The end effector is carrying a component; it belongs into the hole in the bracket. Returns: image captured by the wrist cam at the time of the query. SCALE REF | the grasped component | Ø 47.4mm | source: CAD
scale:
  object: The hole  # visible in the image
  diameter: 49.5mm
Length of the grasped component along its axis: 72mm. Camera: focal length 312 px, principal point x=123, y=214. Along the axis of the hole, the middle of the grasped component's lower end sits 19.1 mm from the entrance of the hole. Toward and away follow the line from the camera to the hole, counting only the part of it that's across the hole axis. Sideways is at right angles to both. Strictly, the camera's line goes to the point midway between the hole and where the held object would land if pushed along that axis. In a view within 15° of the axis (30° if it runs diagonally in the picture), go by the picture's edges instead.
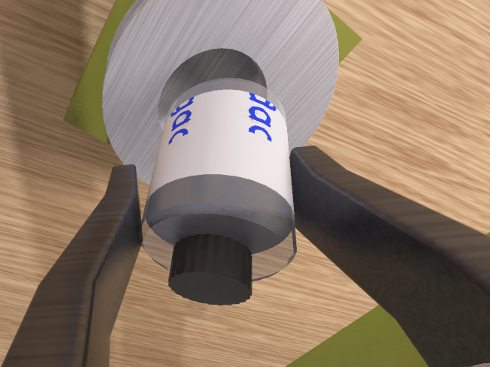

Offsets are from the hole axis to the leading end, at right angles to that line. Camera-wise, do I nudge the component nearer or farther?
nearer
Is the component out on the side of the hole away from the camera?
Yes
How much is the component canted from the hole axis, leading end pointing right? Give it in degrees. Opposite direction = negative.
+21
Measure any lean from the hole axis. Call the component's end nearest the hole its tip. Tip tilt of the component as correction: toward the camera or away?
As correction, the tip should be tilted 6° away from the camera.
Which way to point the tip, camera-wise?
Away from the camera.
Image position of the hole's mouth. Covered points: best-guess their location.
x=211, y=107
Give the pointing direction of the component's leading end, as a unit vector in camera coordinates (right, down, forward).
[0.23, -0.81, 0.54]
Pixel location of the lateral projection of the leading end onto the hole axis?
x=221, y=124
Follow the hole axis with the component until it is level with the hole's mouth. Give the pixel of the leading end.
x=212, y=110
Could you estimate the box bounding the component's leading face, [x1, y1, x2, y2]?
[170, 79, 279, 164]
